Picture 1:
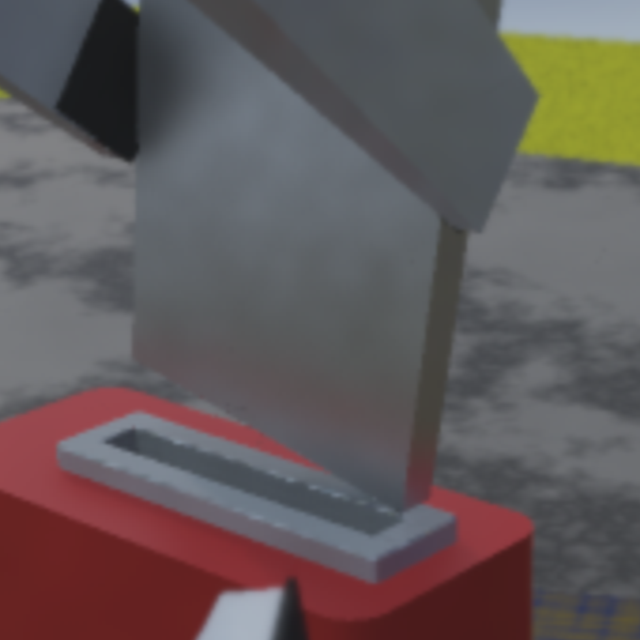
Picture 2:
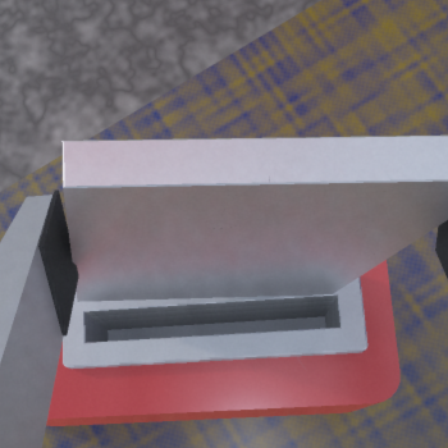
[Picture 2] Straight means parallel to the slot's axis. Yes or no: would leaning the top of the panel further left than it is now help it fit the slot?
yes
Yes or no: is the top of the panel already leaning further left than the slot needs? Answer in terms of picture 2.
no
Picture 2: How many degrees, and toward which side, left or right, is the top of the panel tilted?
11 degrees, right
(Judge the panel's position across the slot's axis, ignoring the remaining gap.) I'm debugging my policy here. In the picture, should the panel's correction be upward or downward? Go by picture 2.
Downward
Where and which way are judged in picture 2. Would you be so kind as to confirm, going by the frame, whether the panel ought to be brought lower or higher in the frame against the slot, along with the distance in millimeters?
Lower, 6.8 mm
